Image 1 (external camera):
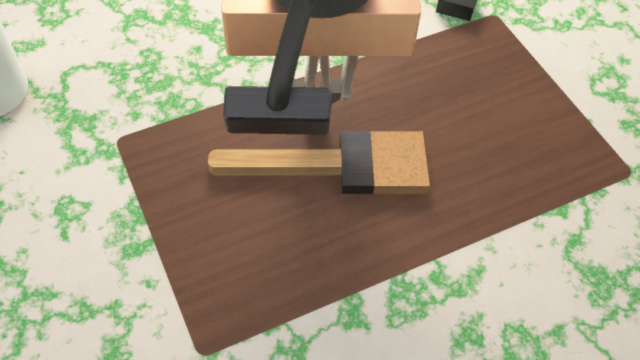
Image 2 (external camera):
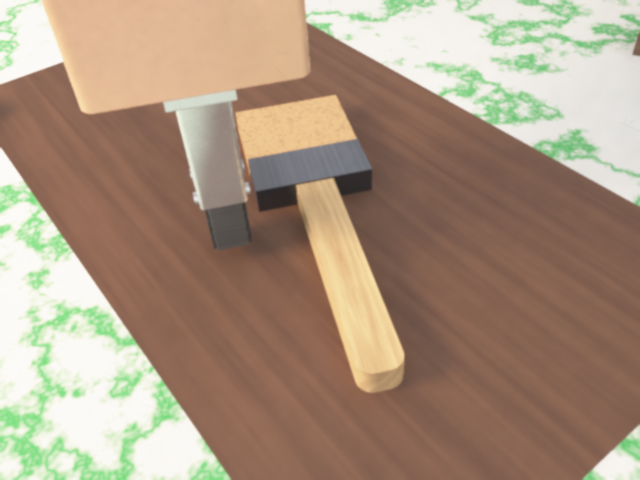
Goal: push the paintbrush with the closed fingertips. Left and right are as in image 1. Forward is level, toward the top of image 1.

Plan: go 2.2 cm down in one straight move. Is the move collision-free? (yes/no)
no
